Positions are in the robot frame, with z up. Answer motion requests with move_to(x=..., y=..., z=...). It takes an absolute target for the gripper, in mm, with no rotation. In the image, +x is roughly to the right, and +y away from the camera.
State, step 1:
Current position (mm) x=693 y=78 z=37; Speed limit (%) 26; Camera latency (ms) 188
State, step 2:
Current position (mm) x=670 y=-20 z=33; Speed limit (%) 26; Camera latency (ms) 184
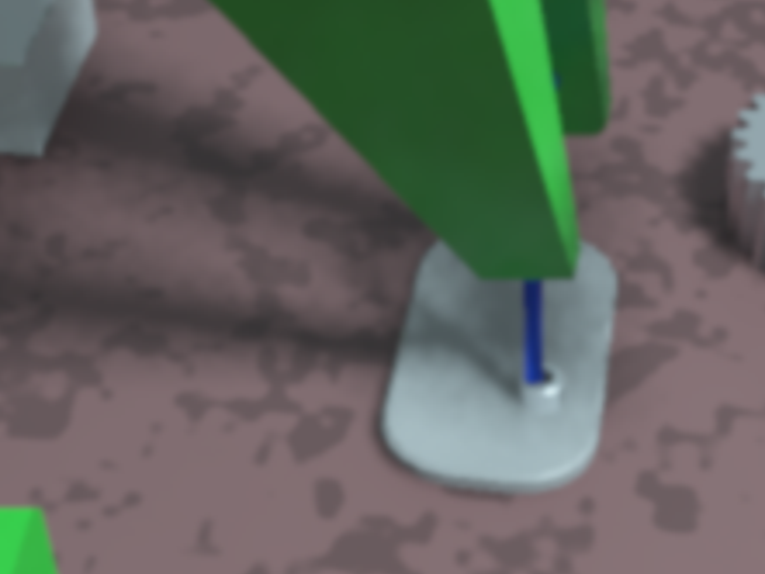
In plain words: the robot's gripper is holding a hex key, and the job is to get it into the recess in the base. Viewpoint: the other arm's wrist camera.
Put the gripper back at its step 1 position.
move_to(x=693, y=78, z=37)
